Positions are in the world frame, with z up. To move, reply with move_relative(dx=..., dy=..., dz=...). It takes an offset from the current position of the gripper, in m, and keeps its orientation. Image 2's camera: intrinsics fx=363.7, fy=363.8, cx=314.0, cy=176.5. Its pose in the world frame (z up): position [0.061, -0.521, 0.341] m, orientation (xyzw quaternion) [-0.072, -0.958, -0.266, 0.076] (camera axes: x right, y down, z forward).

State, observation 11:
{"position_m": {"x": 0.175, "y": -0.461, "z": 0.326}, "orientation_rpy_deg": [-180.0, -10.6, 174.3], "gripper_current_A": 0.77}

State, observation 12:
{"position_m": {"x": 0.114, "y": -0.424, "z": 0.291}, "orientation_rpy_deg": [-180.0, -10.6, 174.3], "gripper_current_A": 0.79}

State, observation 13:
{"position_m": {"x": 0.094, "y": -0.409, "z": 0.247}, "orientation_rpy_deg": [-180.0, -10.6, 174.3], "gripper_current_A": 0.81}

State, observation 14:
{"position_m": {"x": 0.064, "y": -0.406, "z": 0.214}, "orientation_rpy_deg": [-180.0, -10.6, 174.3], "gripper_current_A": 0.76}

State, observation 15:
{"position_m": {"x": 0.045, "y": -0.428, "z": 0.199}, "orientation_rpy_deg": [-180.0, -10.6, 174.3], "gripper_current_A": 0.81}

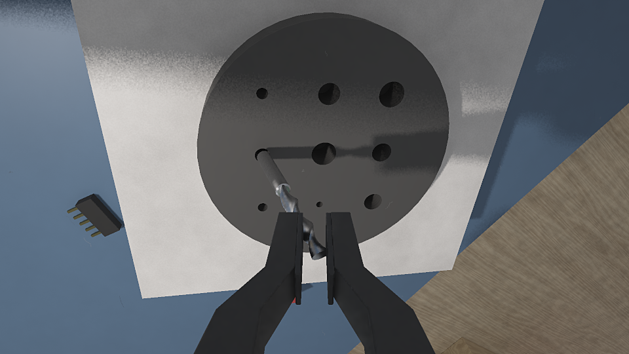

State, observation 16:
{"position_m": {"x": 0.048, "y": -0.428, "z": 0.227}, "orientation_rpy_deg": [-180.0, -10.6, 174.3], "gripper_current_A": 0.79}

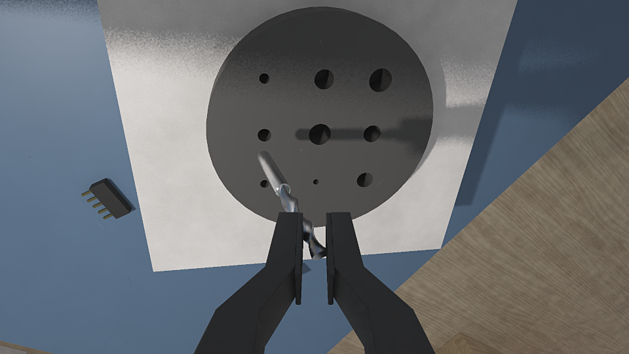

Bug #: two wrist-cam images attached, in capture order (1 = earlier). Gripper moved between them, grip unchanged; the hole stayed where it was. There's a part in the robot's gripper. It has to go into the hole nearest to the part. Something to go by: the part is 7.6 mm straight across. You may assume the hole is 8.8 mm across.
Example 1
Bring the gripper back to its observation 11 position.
move_relative(dx=0.127, dy=-0.033, dz=0.099)
